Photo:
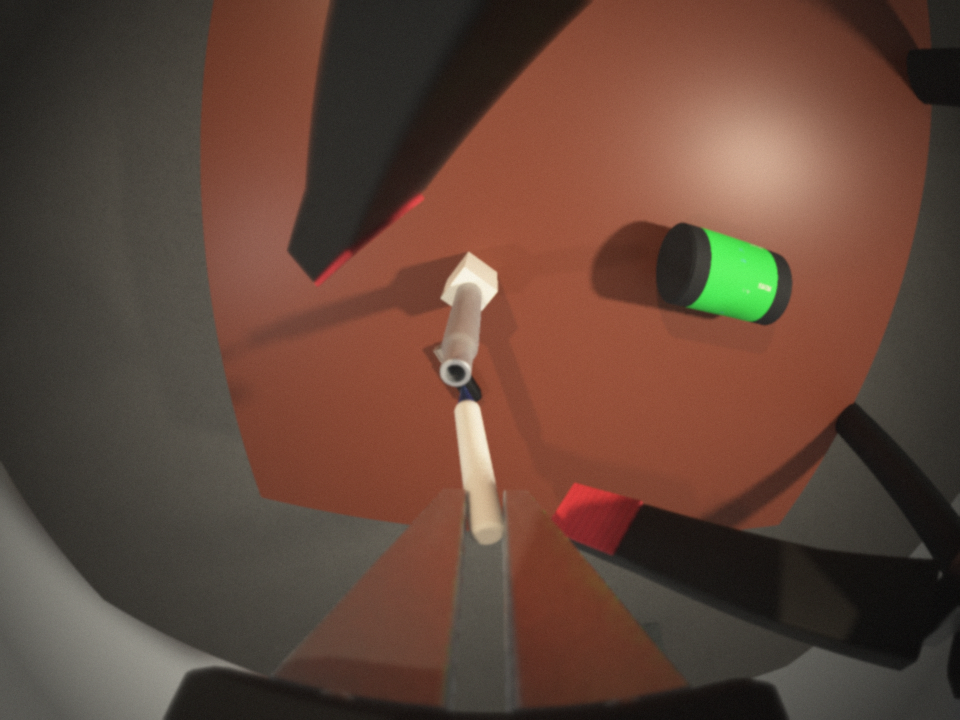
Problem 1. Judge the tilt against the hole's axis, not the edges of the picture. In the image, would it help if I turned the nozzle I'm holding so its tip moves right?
Yes

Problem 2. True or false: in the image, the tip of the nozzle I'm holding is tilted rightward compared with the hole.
False

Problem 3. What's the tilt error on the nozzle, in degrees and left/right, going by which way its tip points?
8.3° left

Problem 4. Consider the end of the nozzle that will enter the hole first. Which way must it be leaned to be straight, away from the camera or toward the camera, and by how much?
Toward the camera, 1.6°

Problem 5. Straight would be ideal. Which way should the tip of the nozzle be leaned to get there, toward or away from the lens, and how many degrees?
Toward the lens, 1.6°

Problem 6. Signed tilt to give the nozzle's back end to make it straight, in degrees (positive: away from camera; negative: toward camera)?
+1.6°

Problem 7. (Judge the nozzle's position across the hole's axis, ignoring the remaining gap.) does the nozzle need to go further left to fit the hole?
yes

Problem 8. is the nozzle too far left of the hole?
no

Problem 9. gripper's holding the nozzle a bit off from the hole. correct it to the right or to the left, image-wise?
to the left

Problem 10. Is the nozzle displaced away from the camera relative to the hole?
Yes
